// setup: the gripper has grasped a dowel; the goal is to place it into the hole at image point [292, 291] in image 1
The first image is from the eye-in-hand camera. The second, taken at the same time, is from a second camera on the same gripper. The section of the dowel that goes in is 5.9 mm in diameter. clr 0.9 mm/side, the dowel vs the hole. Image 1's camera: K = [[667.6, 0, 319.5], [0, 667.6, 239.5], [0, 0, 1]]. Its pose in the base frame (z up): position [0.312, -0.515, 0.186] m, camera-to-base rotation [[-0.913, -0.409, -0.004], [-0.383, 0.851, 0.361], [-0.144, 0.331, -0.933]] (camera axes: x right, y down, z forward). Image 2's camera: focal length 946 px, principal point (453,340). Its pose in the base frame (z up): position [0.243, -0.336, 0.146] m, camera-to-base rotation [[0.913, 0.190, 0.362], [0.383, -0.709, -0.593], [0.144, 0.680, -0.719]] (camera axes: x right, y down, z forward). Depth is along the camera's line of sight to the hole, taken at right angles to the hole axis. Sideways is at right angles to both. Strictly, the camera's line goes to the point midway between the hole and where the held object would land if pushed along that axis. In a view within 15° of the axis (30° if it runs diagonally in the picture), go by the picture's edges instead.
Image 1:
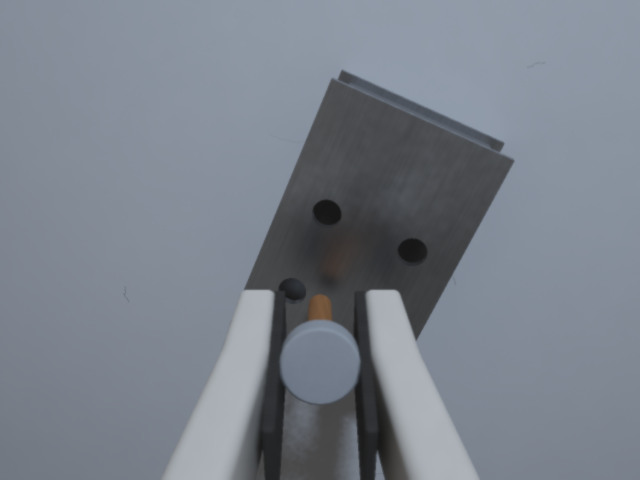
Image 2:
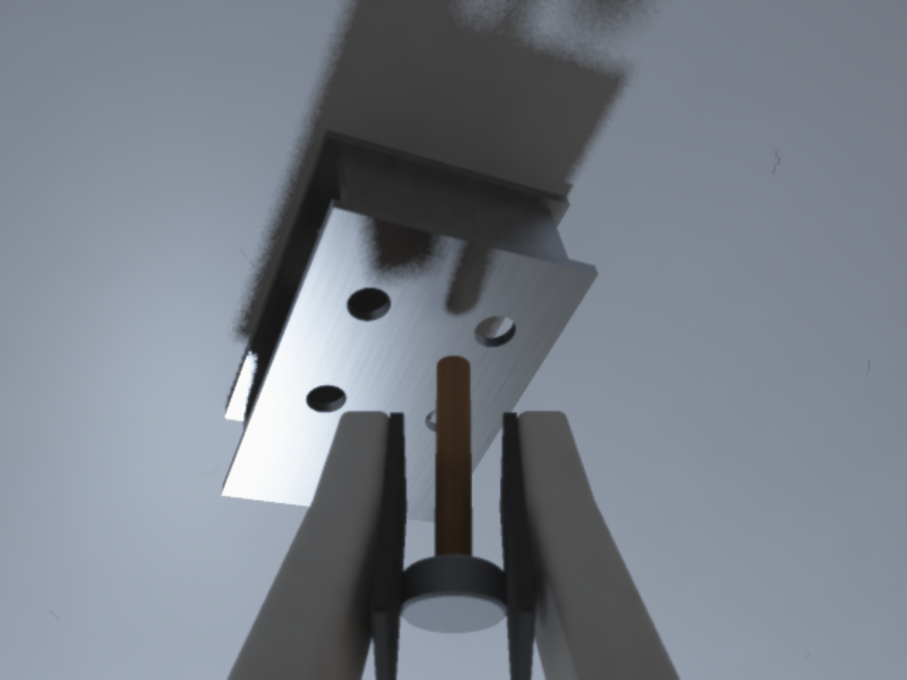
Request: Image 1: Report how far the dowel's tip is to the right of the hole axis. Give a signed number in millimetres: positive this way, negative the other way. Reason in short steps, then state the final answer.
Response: Tip at (319,305), hole at (292,291)
Gap along the axis ≈ 7.7 mm
Pushed straight in, it lands at (324,293)
Its miss has a component of 30.5 px to the right
Scale that way ≈ 3.69 px/mm
Offset = 30.5 / 3.69 = 8.3 mm
Final answer: +8.3

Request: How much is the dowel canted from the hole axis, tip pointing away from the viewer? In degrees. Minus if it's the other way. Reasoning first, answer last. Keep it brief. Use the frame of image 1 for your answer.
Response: Tip at (319,305)
30 mm back along its center line: (319,342)
If it were straight, that would be at (300,363)
The difference has a component of 25.1 px toward the viewer
At about 4.04 px/mm, that's 25.1 / 4.04 = 6.2 mm
Its back end leans asin(6.2 / 30) = 12° that way, so its tip points away from the viewer
Final answer: +12

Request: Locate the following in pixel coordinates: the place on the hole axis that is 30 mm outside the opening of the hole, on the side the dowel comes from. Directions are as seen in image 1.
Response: (268,343)

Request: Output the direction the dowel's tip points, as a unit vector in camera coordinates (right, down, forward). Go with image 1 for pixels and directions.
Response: [0.00, -0.17, 0.99]

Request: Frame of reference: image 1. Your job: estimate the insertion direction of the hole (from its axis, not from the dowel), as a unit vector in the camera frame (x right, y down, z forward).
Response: [0.14, -0.33, 0.93]

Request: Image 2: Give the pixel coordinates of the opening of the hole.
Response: (495,331)

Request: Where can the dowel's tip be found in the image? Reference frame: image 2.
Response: (453,365)

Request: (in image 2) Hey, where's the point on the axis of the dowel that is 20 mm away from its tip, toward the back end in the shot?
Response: (453,465)

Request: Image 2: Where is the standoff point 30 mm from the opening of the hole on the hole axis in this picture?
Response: (528,458)

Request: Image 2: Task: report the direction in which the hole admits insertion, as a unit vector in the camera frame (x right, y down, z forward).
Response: [-0.14, -0.68, 0.72]

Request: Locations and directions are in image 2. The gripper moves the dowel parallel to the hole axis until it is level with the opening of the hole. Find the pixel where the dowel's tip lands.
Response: (447,335)
